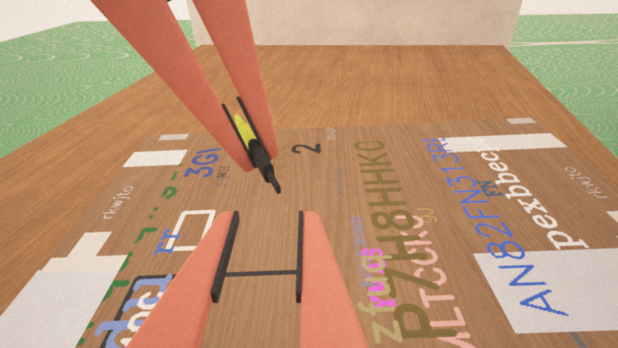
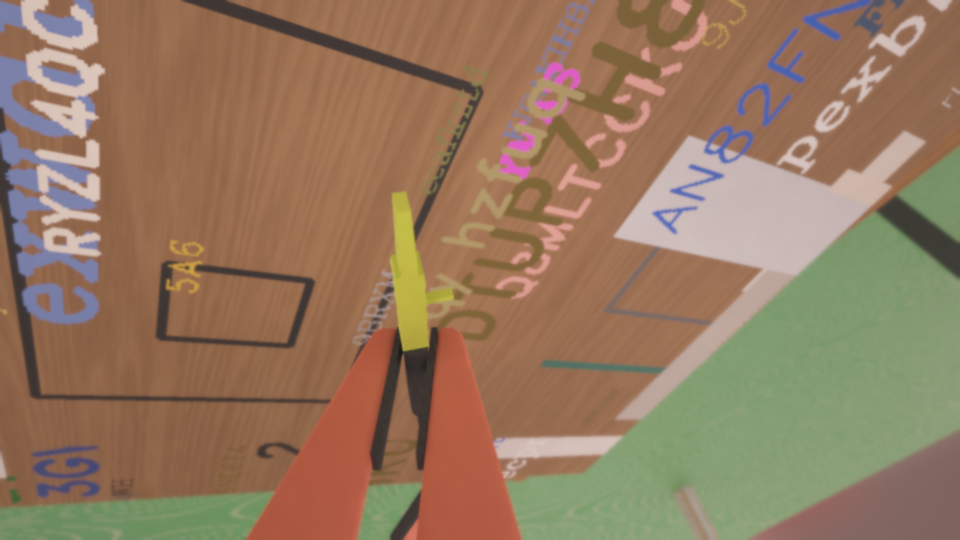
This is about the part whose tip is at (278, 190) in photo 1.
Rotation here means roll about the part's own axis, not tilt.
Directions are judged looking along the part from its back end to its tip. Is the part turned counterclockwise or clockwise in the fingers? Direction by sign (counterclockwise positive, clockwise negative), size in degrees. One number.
14
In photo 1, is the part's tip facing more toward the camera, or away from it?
Toward
